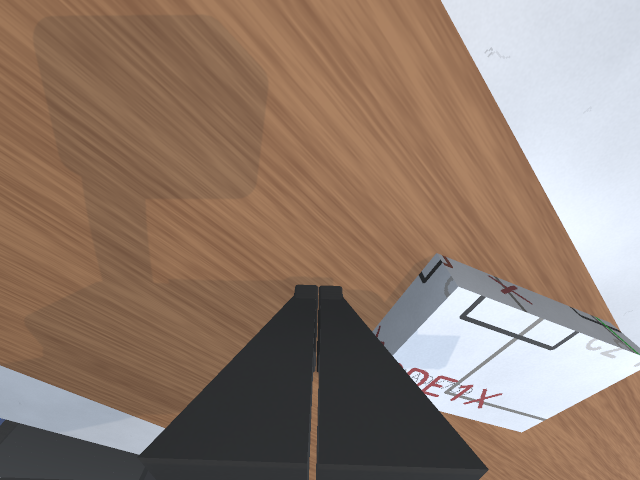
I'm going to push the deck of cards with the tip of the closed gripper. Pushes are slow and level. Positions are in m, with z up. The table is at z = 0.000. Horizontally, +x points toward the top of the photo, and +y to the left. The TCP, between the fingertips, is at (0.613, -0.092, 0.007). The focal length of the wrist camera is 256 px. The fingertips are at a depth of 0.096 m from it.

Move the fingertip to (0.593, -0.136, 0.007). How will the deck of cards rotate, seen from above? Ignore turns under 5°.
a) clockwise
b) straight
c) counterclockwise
b

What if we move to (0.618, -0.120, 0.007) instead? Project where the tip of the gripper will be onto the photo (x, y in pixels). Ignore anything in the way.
(393, 284)
